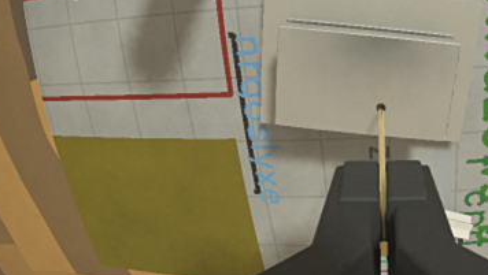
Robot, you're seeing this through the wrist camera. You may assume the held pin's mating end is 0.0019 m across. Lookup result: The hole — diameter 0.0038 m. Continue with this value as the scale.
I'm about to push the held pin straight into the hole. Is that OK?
Yes. It's lined up and straight, so push it straight in.

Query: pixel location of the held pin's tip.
(380, 108)

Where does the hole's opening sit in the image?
(380, 108)

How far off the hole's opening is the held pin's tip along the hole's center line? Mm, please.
1.3 mm

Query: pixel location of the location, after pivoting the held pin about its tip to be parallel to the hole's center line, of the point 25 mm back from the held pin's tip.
(381, 137)

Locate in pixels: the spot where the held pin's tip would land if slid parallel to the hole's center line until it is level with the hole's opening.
(380, 107)
